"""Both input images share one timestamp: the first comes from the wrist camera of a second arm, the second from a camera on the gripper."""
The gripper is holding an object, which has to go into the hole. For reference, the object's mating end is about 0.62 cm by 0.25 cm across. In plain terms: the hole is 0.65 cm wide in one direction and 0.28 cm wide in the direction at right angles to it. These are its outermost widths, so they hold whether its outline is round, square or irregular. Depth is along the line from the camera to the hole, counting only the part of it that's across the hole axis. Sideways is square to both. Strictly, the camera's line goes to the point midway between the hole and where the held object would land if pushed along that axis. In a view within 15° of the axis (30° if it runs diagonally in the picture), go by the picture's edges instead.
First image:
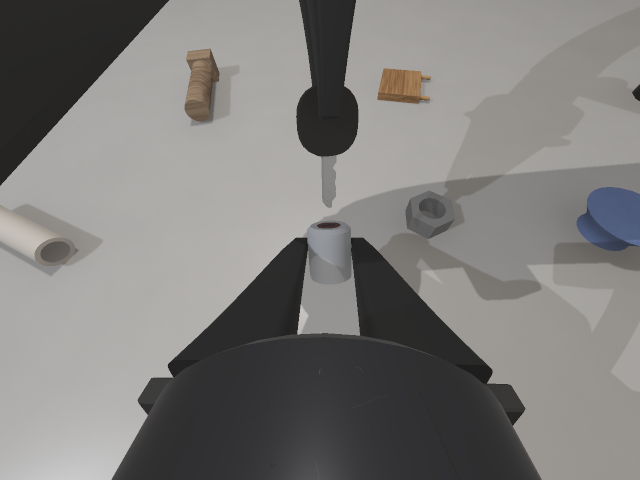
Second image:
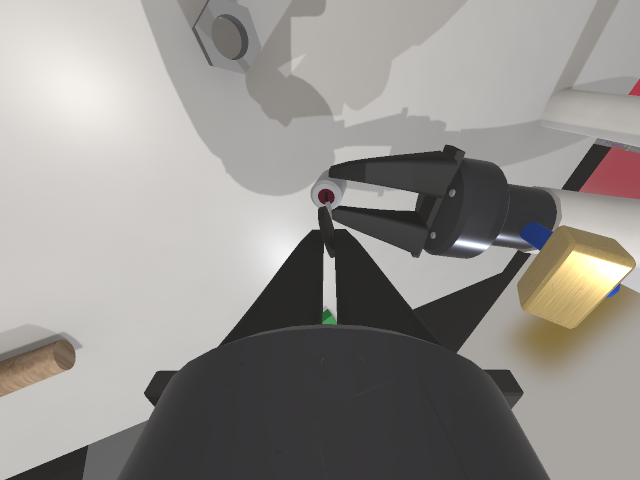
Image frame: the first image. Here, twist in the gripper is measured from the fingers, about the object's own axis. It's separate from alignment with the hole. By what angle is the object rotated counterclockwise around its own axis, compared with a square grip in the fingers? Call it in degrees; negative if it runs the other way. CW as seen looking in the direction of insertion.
16
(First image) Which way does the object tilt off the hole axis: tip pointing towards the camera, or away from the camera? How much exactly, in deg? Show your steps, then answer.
If it were straight, the object would be seen about 79° from end-on
It's seen about 68° from end-on
Its back end leans 79 - 68 = 11° towards the camera, so its tip points away from the camera
So: Away, 11 degrees
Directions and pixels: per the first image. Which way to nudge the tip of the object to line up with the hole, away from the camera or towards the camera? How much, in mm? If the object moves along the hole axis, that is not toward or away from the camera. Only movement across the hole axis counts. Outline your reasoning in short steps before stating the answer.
The first image: tip at [329, 206], hole at [328, 225]
The second image: tip at [328, 203], hole at [326, 196]
Let g be the gap along the axis, d the offset away from the first image's camera, and s the offset to the right in the first image
s ≈ 0.7 mm
In the first image it looks 9.0 mm out along the axis: 0.97 g + 0.26 d = 9.0
In the second image it looks 3.2 mm across the axis (right is positive): -0.95 d - 0.32 s = 3.2
Solving: g = 10.2 mm, d = -3.6 mm
So: Away, 3.6 mm
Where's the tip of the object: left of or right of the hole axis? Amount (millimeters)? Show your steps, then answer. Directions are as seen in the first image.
Tip at [329, 206], hole at [328, 225]
Gap along the axis ≈ 10.3 mm
Pushed straight in, it lands at [330, 227]
Its miss has a component of 1.3 px right
Scale that way ≈ 1.97 px/mm
Offset = 1.3 / 1.97 = 0.7 mm
So: Right, 0.7 mm
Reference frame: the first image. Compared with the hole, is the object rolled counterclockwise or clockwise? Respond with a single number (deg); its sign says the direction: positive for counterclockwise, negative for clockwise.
16
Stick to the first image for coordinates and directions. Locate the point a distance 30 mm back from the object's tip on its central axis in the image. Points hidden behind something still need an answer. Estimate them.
[328, 141]
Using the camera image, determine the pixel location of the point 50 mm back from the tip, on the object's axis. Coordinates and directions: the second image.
[328, 244]
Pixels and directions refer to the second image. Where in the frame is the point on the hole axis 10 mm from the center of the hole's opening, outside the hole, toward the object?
[323, 202]
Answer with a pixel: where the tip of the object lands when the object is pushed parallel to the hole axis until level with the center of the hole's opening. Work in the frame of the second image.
[331, 197]
